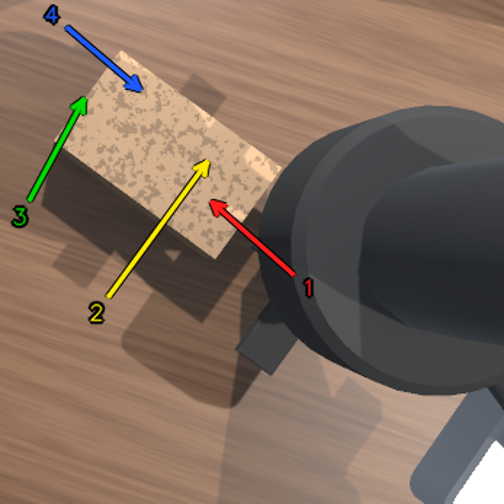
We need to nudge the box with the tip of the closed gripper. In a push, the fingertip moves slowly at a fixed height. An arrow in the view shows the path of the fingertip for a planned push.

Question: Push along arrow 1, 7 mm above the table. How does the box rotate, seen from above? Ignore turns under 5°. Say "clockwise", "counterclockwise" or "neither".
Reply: neither
